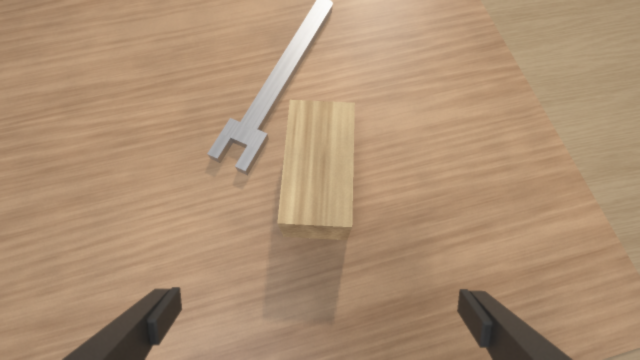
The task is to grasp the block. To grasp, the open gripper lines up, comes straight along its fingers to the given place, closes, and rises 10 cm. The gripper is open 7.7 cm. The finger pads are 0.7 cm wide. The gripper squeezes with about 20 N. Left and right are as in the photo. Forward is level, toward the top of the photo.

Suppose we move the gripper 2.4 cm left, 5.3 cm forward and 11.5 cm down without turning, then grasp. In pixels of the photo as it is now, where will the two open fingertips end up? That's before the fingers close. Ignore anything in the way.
(222, 219) and (343, 220)

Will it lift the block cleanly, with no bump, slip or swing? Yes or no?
No
